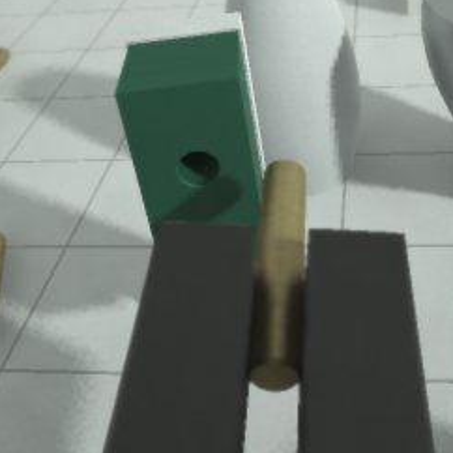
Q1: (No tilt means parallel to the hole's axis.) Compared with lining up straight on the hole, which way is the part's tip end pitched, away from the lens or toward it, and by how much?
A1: Toward the lens, 6°
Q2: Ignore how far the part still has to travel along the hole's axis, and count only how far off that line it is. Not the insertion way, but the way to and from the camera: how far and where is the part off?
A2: 3.8 mm too close to the camera
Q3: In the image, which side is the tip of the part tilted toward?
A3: Right
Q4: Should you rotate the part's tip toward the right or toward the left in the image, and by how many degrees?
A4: Toward the left, 6°
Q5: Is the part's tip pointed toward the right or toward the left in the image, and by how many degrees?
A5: Toward the right, 6°
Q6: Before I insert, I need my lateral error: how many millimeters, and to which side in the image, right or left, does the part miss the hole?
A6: 12.9 mm, right
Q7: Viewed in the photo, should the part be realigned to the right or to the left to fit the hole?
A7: Left
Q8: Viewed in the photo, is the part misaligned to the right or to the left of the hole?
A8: Right
